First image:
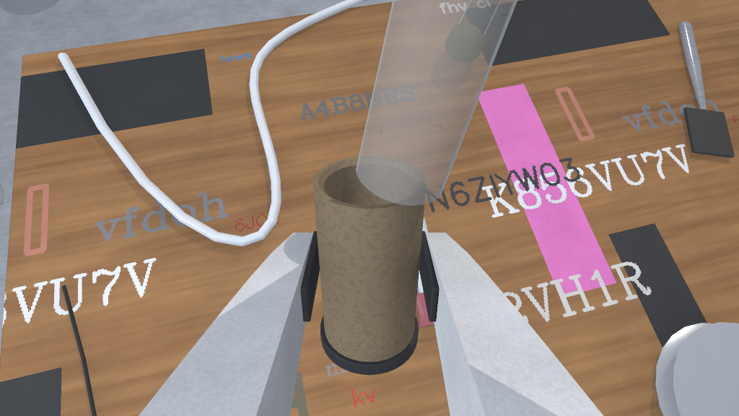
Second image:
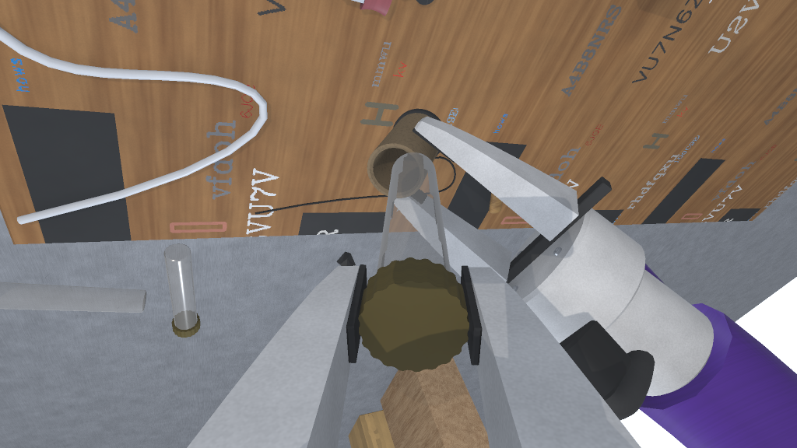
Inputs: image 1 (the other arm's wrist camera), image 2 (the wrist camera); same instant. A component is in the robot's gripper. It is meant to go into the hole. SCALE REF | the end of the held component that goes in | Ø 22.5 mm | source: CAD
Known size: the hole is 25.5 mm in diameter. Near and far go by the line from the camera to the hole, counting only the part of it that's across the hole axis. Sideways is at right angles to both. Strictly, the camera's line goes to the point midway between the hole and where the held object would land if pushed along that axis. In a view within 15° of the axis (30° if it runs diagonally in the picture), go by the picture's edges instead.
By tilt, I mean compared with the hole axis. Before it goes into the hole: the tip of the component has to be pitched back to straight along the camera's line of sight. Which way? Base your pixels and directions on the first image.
Toward the lens

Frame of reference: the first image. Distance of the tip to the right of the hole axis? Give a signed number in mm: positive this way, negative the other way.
7.8

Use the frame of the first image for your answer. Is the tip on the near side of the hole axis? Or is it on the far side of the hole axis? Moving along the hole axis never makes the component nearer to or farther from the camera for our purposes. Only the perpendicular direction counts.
near side

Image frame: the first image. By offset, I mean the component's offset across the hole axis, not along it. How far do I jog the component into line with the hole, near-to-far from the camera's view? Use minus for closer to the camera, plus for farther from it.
+7.7 mm

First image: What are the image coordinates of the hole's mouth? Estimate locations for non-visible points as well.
(369, 179)

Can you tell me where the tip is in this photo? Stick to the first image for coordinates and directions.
(398, 179)

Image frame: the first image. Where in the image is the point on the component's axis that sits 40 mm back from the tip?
(448, 14)

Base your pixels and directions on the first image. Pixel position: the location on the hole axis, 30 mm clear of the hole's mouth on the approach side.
(369, 67)

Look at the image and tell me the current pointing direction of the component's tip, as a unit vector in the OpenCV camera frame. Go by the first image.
[-0.20, 0.77, 0.61]

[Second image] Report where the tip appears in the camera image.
(413, 173)

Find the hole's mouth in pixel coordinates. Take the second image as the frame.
(395, 171)

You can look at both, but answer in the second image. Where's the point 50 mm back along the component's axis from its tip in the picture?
(413, 211)

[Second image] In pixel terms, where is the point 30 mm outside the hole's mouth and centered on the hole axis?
(379, 196)

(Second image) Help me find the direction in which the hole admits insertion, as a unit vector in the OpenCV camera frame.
[0.25, -0.48, 0.84]

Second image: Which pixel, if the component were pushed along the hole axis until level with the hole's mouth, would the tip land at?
(415, 170)

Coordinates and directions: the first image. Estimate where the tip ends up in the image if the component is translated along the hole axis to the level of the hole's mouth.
(398, 193)
